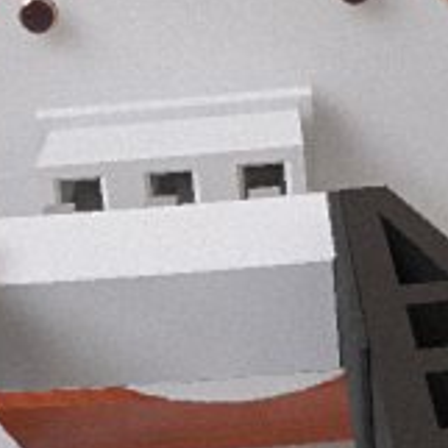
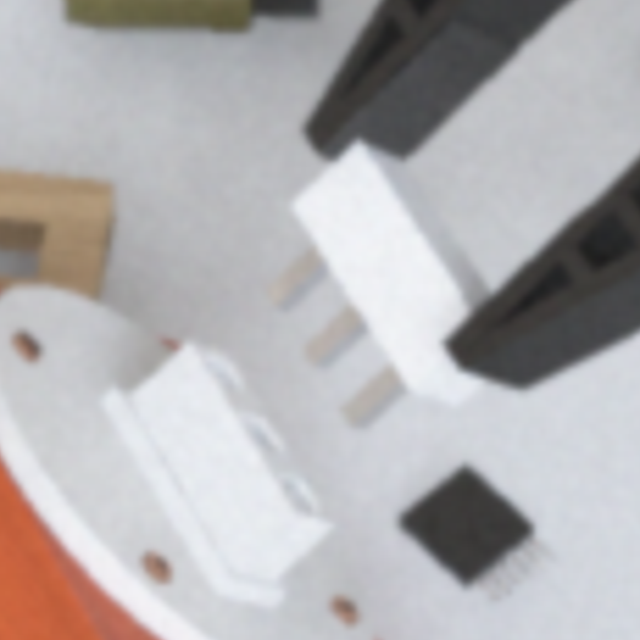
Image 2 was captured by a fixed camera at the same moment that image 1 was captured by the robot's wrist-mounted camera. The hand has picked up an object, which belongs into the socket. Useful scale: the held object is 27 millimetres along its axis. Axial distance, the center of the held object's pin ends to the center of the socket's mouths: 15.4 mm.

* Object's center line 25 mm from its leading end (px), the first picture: [149, 319]
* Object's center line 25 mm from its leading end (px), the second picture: [432, 250]
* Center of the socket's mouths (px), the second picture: [261, 431]
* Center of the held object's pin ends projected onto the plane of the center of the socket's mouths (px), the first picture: [169, 161]
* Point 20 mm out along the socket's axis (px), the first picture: [164, 263]
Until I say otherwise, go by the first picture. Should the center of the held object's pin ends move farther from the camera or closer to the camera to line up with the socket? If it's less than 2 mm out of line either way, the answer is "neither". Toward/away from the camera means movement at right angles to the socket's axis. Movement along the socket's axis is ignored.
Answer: Farther
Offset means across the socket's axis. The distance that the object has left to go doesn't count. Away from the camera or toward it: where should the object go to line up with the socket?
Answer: Away from it
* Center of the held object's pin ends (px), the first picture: [163, 210]
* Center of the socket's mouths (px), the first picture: [172, 194]
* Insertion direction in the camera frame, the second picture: [-0.69, 0.66, 0.31]
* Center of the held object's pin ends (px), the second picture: [313, 359]
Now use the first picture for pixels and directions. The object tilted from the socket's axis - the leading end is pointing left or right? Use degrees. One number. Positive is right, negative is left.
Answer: -0.2
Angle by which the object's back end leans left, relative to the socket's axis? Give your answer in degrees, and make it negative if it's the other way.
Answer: -0.2
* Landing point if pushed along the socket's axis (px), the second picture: [243, 426]
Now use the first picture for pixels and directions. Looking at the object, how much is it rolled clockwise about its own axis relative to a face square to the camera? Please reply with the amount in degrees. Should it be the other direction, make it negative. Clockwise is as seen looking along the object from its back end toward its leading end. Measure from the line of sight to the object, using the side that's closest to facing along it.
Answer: -13.0
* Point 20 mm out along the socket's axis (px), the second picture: [352, 345]
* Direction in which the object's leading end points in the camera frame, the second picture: [-0.70, 0.65, 0.29]
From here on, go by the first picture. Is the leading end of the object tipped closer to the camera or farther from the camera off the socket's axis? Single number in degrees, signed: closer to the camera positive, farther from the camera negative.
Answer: 1.6
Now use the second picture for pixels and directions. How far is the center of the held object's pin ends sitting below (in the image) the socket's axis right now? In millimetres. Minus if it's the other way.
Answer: -2.5
